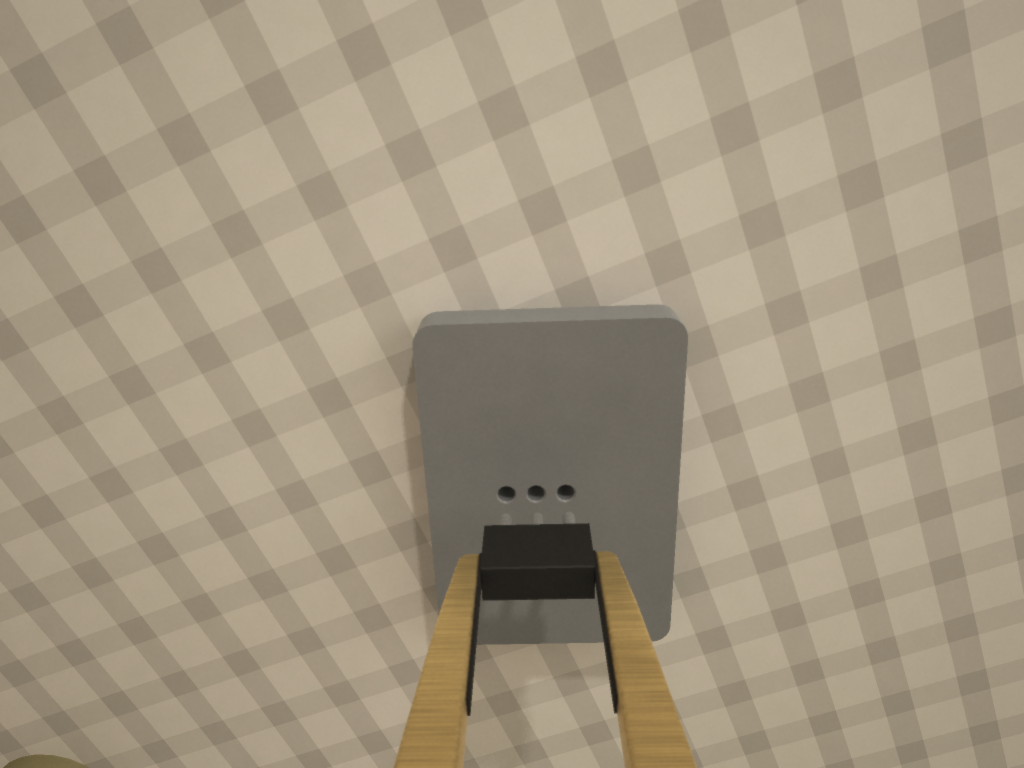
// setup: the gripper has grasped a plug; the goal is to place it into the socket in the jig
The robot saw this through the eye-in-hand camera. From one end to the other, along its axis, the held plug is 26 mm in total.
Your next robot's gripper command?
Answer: Move the plug 0.05 cm away from the camera. Then guide it straight in.
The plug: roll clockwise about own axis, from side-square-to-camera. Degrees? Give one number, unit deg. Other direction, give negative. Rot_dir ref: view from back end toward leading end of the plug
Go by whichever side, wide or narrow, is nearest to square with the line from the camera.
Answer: 0
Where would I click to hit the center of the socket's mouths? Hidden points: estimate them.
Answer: [536, 494]
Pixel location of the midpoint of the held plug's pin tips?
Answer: [536, 517]
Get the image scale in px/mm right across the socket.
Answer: 3.7
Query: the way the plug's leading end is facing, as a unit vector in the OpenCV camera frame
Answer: [0.02, -0.39, 0.92]
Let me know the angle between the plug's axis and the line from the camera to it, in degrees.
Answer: 33
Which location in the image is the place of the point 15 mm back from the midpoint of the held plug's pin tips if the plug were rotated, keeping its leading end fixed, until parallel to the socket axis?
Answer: [537, 553]
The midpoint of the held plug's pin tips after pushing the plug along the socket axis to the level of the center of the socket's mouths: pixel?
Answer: [536, 492]
